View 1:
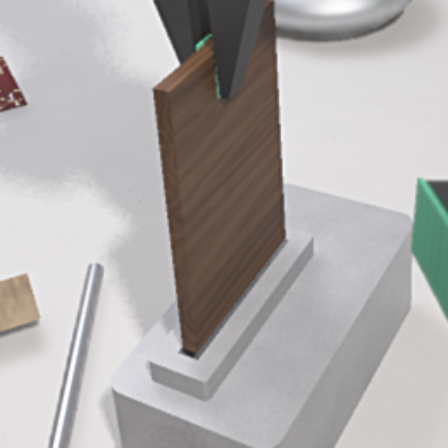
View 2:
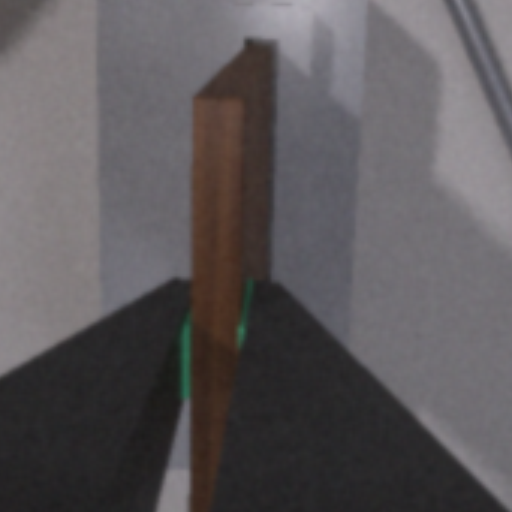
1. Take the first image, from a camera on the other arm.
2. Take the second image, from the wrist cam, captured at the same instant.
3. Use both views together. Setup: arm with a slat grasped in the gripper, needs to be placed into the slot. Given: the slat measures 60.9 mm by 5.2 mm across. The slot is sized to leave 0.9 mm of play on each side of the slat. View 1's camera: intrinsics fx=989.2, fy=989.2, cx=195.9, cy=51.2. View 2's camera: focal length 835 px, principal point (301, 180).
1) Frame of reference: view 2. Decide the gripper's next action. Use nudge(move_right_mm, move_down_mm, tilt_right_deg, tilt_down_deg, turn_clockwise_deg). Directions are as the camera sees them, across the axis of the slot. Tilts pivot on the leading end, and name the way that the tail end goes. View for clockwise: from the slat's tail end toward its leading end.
nudge(0.3, -0.2, 0, 0, 0)
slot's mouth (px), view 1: (237, 292)
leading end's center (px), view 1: (237, 289)
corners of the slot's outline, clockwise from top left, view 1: (270, 235), (288, 240), (197, 360), (177, 352)
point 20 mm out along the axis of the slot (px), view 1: (233, 243)
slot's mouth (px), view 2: (257, 187)
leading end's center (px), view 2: (256, 189)
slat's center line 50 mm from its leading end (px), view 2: (240, 264)
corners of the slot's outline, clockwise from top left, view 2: (244, 37), (278, 39), (270, 326), (238, 325)
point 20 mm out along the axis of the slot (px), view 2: (252, 211)
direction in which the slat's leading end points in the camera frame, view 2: [0.00, -0.22, 0.98]
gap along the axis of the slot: 1.3 mm
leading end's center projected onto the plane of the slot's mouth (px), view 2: (256, 188)
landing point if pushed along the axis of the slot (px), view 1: (238, 292)
